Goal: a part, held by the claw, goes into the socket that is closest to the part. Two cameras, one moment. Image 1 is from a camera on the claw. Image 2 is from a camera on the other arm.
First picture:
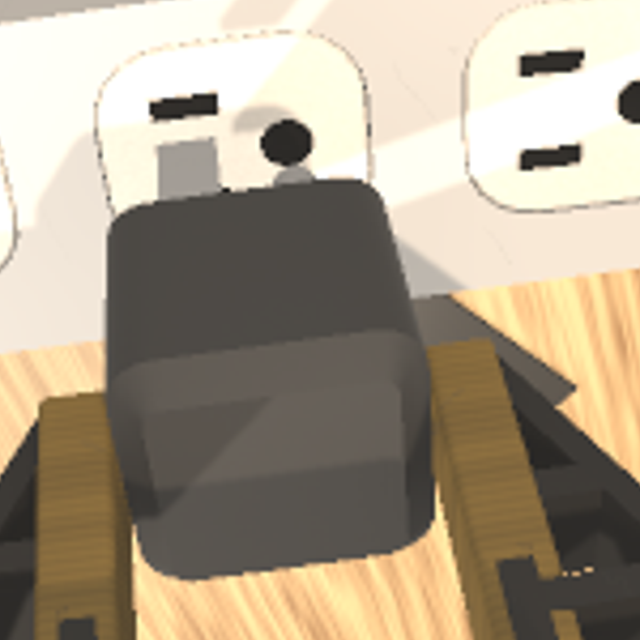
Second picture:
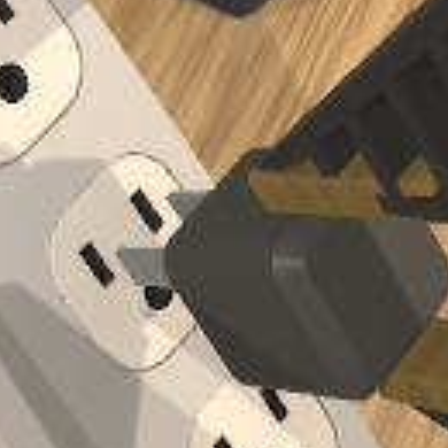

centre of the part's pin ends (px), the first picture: (240, 188)
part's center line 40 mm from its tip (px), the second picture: (346, 270)
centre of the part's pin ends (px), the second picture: (170, 263)
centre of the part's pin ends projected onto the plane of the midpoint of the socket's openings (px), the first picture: (235, 149)
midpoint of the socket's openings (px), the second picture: (139, 262)
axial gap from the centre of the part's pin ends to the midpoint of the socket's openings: 8.3 mm
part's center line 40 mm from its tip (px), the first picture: (273, 432)
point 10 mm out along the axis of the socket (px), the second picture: (176, 264)
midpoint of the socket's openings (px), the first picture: (235, 149)
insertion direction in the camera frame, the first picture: [-0.12, -0.61, 0.78]
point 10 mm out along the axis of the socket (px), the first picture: (242, 196)
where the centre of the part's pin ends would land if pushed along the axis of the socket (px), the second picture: (139, 262)
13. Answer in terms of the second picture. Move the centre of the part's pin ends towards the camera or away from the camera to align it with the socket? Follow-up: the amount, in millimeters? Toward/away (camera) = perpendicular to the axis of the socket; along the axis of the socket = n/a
0.0 mm
